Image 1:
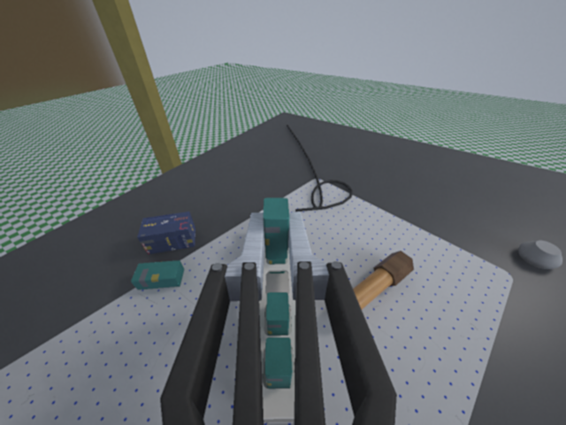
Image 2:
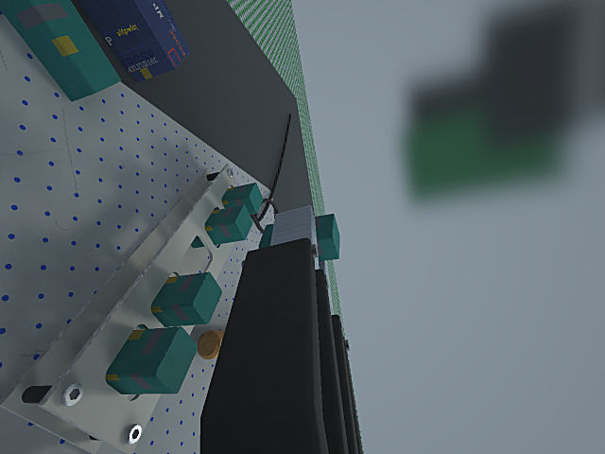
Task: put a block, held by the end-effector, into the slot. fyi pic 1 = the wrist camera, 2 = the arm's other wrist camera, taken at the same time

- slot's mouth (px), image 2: (198, 258)
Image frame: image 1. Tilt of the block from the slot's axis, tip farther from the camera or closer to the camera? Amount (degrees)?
closer, 0.3°
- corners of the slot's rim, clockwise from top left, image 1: (265, 270), (288, 269), (289, 295), (265, 295)
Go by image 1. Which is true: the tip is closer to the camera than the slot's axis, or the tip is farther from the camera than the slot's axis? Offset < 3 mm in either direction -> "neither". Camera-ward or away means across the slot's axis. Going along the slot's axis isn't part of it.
neither
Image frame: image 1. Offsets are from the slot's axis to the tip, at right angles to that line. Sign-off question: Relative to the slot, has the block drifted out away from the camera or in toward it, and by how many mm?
Out away from the camera, 1.7 mm
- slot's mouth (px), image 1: (277, 282)
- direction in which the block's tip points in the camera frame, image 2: [-0.95, 0.15, 0.26]
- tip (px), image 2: (267, 246)
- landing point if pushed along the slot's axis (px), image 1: (276, 280)
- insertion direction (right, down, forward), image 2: [-0.95, 0.15, 0.26]
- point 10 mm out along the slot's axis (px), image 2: (213, 256)
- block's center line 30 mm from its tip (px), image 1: (276, 216)
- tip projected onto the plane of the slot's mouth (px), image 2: (199, 256)
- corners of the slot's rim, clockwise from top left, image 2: (198, 231), (214, 256), (198, 286), (179, 260)
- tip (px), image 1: (276, 248)
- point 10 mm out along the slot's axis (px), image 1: (277, 275)
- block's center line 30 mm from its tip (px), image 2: (321, 237)
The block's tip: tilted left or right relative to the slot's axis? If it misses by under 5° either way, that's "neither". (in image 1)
neither
